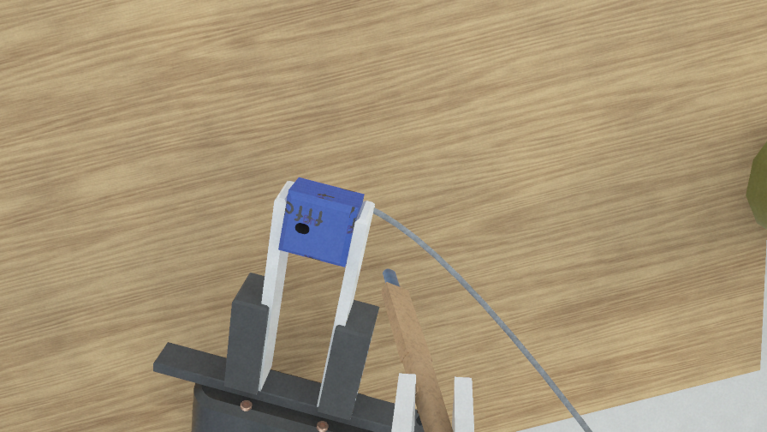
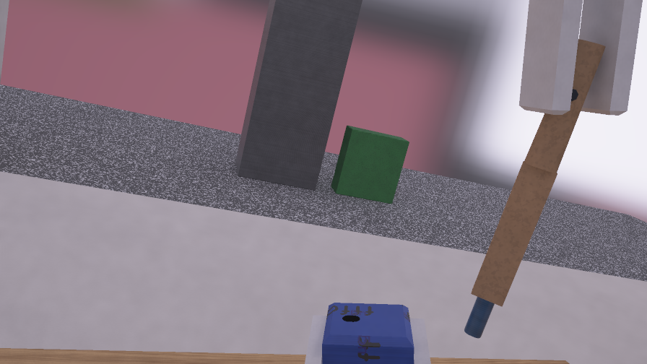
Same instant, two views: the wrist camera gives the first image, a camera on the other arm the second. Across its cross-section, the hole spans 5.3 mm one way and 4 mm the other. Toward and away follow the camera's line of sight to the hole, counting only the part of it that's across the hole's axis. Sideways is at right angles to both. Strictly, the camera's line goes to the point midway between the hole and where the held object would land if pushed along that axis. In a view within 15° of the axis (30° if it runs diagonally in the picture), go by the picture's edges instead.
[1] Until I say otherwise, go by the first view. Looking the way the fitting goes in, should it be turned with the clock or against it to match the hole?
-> Against it
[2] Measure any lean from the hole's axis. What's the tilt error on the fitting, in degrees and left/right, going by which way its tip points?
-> 17° left
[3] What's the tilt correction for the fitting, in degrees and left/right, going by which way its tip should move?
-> 17° right
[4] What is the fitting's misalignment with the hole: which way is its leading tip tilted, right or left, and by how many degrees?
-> Left, 17 degrees
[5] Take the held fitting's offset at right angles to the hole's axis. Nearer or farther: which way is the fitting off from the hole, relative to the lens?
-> Farther
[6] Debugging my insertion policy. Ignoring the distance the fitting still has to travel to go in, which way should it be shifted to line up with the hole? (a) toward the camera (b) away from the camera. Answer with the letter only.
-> a
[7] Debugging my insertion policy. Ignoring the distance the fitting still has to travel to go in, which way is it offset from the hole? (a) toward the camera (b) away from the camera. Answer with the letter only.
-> b
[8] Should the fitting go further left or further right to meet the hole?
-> left
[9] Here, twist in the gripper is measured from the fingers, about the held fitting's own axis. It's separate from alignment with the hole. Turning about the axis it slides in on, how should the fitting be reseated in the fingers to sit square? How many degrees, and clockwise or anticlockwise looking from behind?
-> 29 degrees anticlockwise
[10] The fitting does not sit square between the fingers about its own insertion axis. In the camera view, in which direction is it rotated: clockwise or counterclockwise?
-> Clockwise
